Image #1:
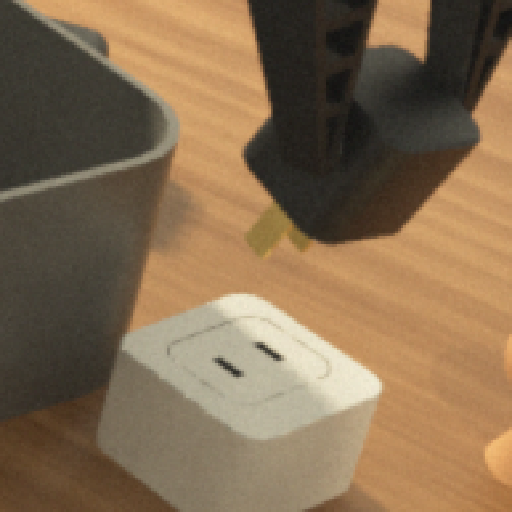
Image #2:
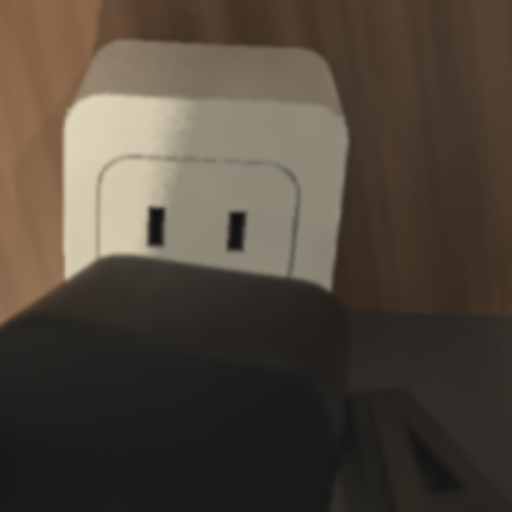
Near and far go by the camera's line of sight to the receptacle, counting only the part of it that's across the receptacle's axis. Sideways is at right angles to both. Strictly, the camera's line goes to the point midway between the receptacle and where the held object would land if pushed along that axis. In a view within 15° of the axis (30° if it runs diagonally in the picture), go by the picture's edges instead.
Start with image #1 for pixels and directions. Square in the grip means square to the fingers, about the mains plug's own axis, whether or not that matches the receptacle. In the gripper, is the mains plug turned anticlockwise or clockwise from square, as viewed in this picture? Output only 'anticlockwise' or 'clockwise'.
clockwise
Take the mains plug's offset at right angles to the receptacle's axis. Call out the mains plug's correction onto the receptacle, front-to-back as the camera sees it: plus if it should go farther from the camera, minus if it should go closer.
+4.5 mm
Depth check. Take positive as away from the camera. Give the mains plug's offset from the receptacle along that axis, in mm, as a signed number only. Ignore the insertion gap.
-4.5
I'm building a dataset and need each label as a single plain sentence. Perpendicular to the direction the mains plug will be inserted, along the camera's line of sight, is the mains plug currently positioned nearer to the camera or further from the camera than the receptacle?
It is positioned nearer to the camera.
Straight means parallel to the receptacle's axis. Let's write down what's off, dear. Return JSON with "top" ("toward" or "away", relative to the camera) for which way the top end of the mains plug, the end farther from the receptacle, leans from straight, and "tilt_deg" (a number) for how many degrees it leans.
{"top": "toward", "tilt_deg": 3.1}
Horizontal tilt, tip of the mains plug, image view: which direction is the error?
Left
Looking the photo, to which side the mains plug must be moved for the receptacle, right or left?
Right
